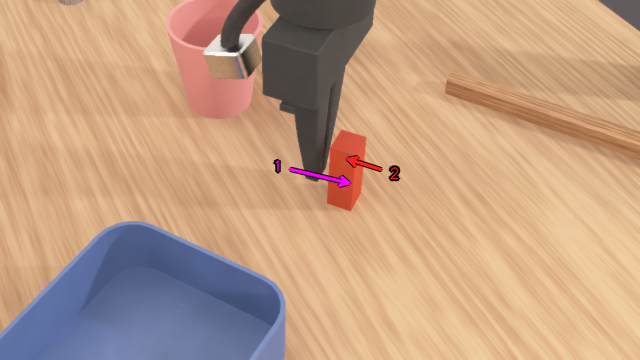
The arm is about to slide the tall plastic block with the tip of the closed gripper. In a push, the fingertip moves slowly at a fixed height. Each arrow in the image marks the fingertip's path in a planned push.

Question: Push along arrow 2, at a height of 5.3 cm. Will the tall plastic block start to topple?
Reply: Yes

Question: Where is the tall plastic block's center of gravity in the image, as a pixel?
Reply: (346, 171)
